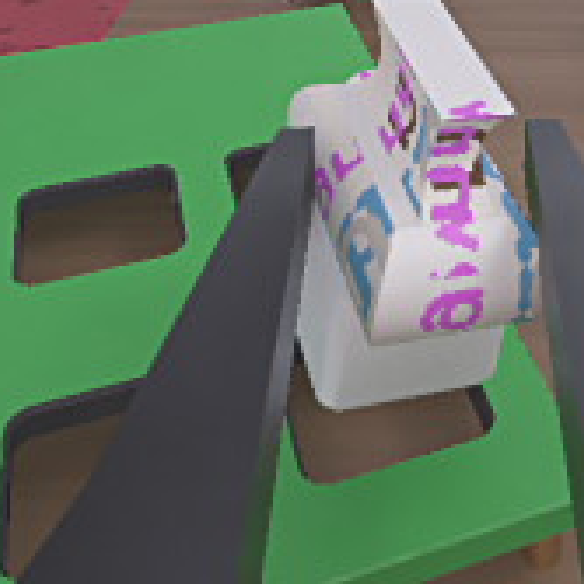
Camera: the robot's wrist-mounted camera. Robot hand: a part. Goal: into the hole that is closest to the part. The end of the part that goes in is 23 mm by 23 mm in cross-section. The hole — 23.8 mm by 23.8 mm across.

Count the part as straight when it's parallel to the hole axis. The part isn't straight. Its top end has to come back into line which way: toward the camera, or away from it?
away
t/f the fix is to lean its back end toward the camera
false
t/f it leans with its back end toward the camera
true
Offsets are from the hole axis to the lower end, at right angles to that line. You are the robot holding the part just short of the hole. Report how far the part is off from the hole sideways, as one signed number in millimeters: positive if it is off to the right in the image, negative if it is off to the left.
+0.7 mm
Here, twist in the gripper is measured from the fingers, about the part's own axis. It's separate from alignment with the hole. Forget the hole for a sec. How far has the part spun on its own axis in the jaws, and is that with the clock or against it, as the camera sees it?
19 degrees against the clock
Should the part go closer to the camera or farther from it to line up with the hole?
Farther
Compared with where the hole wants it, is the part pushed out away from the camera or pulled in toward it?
Pulled in
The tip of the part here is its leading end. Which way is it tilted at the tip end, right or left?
left
